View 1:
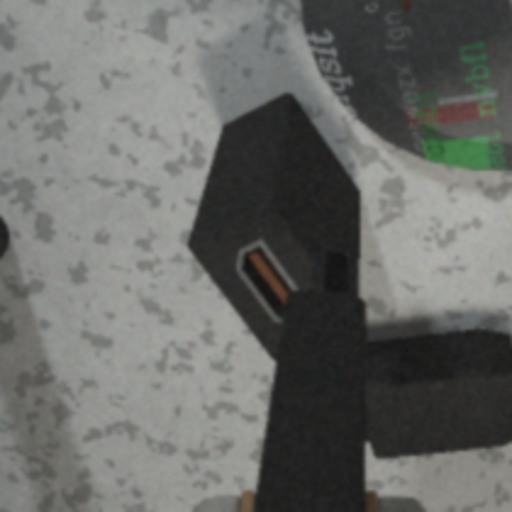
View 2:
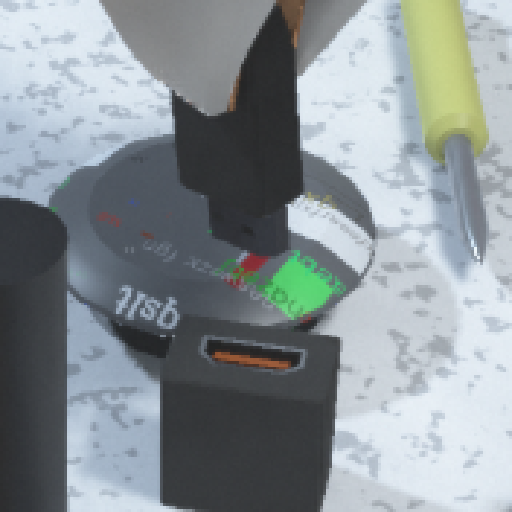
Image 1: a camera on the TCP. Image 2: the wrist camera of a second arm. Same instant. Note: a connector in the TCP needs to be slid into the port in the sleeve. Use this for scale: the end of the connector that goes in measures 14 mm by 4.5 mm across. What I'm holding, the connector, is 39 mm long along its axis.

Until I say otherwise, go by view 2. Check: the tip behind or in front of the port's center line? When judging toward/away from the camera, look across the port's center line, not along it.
Behind

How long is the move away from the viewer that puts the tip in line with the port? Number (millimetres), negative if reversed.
-13.4

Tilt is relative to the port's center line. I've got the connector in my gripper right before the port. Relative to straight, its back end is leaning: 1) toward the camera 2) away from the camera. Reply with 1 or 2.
2

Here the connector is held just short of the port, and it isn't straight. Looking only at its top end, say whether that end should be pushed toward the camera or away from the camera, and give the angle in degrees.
Toward the camera, 5.0°

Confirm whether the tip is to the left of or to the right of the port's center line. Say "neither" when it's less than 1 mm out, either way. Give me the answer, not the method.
Left

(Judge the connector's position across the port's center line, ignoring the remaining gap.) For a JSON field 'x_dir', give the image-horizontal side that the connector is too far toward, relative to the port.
left

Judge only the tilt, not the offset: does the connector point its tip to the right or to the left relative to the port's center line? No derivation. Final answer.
Right

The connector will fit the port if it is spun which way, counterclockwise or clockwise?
counterclockwise

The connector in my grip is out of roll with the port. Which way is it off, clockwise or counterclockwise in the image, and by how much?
Clockwise, by 32.7°.
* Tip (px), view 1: (329,302)
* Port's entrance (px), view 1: (273,287)
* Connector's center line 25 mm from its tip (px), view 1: (314,500)
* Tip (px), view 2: (245,241)
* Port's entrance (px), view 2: (251,356)
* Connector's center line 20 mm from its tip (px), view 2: (235,124)
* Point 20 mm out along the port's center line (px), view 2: (256,249)
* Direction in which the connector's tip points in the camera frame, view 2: [0.13, 0.81, 0.57]
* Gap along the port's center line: 11.2 mm
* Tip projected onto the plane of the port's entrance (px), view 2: (243,299)
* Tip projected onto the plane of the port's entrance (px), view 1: (333,233)
